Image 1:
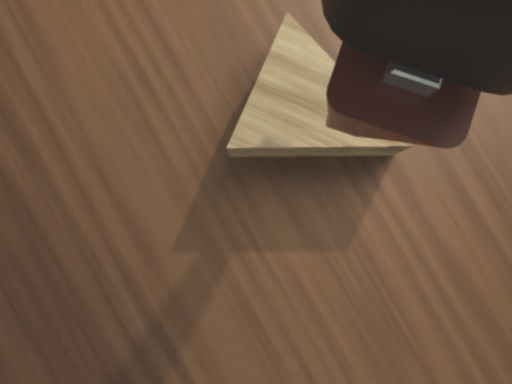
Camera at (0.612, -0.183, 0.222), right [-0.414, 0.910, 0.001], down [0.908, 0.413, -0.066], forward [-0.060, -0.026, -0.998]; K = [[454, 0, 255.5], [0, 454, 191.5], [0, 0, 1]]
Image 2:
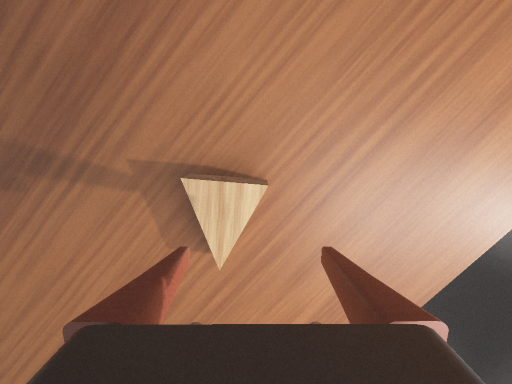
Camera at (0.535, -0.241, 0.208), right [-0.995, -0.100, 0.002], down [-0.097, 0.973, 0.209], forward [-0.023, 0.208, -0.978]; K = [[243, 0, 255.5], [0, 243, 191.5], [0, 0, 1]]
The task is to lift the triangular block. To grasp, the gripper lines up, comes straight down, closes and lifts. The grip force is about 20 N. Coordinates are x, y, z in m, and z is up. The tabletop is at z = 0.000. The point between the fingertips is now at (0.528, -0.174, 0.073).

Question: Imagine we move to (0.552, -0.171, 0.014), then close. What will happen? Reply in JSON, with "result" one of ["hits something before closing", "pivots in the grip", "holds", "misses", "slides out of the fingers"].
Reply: {"result": "holds"}
